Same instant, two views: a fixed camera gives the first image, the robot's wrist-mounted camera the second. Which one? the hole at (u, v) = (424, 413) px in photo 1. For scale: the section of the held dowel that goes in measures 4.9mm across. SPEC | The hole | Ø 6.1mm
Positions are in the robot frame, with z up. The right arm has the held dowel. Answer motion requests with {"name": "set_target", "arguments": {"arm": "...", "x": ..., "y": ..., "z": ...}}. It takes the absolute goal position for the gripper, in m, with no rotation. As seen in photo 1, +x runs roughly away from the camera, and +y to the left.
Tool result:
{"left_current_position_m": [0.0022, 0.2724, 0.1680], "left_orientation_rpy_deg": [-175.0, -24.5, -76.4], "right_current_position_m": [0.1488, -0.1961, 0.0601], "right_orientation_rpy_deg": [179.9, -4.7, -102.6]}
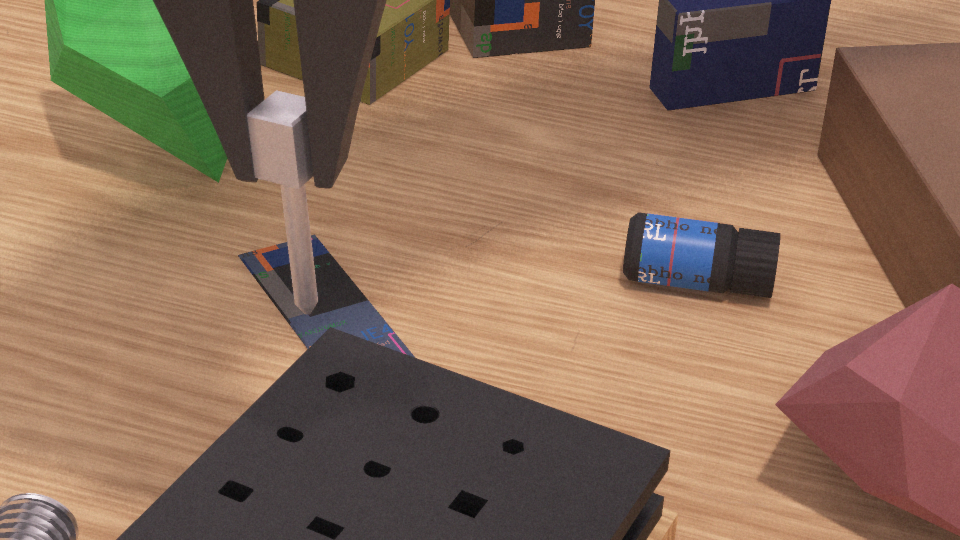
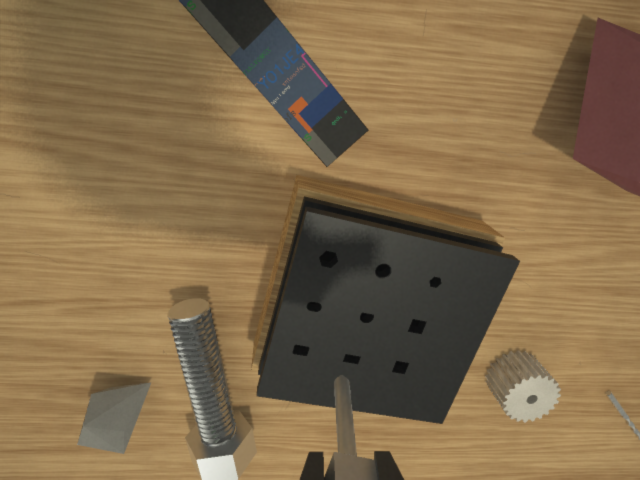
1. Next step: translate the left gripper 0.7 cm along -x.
{"name": "set_target", "arguments": {"arm": "left", "x": -0.0048, "y": 0.2724, "z": 0.1680}}

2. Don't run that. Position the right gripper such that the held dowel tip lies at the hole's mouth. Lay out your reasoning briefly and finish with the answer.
Now at [0.1488, -0.1961, 0.0601]
Move by [0.0134, -0.0252, -0.0381]
x: 0.1488 + 0.0134 = 0.1622
y: -0.1961 - 0.0252 = -0.2213
z: 0.0601 - 0.0381 = 0.0220
So: {"name": "set_target", "arguments": {"arm": "right", "x": 0.1622, "y": -0.2213, "z": 0.0220}}
